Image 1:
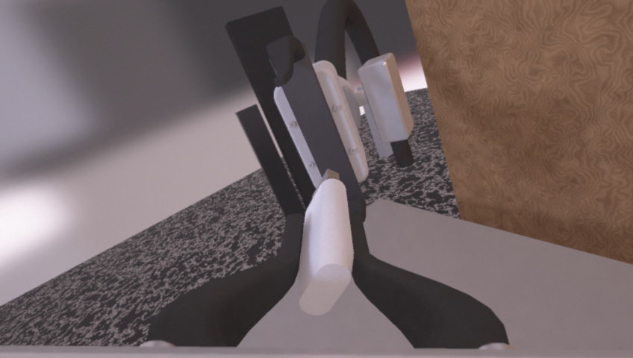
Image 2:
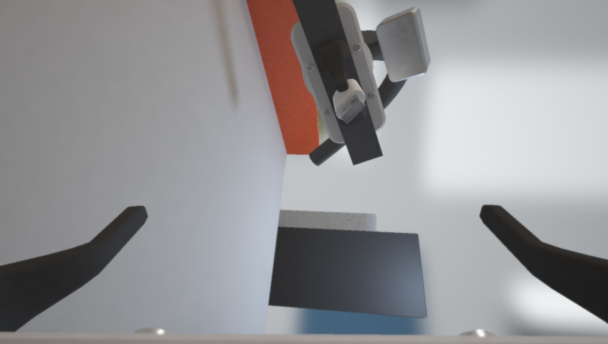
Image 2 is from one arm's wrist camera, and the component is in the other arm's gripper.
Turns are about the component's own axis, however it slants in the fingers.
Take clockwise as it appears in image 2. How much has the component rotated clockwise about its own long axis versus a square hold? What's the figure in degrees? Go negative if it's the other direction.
-27
